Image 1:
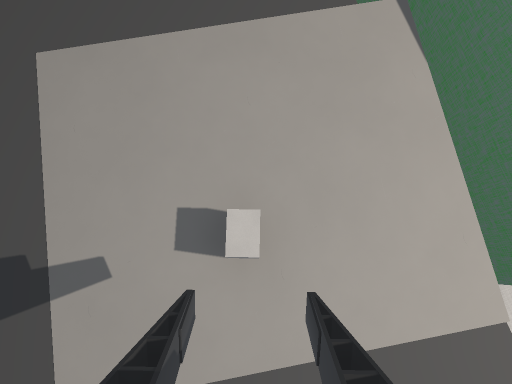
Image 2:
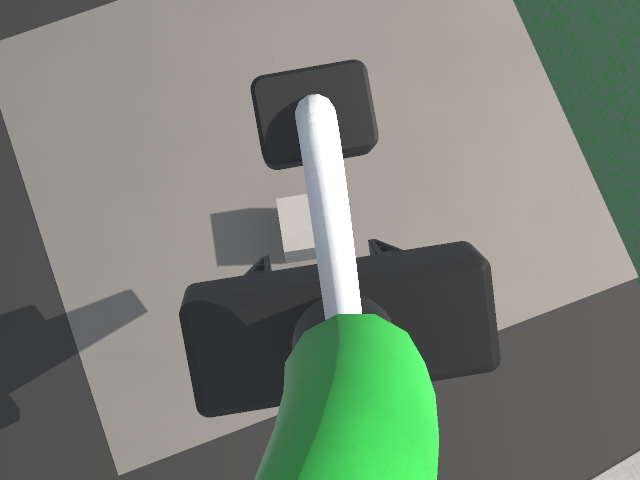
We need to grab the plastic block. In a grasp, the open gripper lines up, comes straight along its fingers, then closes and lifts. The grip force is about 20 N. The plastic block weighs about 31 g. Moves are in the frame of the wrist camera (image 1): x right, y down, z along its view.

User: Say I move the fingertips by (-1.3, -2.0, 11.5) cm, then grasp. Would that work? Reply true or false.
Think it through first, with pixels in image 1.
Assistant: Open fingertips: (203, 233) and (269, 235)
Their height above the table: 1.4 cm
Way in: clear.
The fingers overlap it by 3.1 cm from their tips.
Width at the pads: 2.4 cm
Once gripped, the pads press on it head-on.
Weight: about 31 g
Center of mass: (243, 235)
The pads can hold that.
Answer: true
